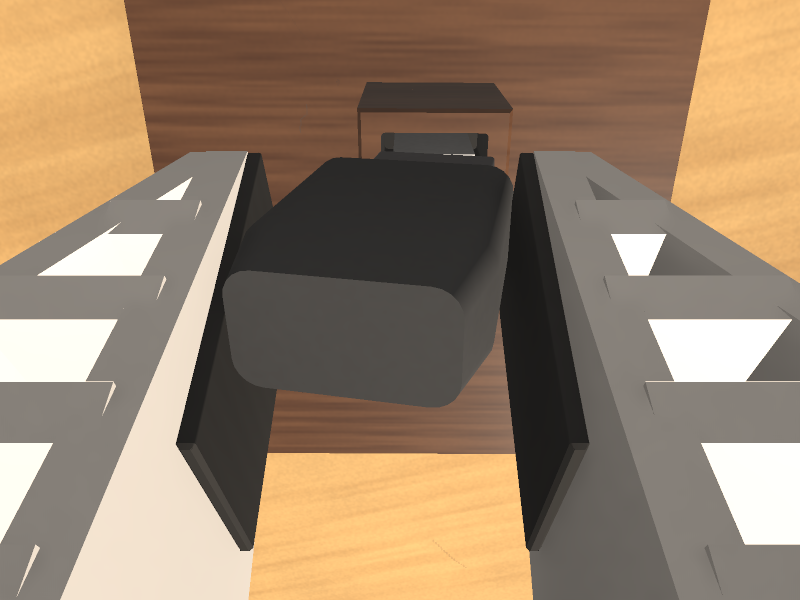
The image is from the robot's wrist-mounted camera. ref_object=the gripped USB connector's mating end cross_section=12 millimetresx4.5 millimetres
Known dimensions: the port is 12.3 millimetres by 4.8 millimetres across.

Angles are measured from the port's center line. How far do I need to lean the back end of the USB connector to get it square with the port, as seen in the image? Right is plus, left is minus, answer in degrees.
11°

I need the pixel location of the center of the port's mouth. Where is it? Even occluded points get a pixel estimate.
[434, 153]

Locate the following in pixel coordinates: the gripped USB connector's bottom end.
[435, 174]

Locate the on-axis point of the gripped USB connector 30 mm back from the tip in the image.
[360, 307]

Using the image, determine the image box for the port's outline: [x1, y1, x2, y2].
[380, 132, 488, 174]

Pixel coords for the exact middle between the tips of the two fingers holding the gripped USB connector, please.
[392, 228]

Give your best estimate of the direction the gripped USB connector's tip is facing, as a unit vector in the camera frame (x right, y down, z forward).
[0.20, -0.45, 0.87]

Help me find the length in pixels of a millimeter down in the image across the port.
8.6

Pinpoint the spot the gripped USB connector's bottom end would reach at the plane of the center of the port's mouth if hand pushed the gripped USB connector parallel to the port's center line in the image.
[433, 153]
